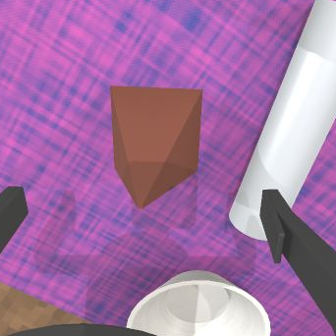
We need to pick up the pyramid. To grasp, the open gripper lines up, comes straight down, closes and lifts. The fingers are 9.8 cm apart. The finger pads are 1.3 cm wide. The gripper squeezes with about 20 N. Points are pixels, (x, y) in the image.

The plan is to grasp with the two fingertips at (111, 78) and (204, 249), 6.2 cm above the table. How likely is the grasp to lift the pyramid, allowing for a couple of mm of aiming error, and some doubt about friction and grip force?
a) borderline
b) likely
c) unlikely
a
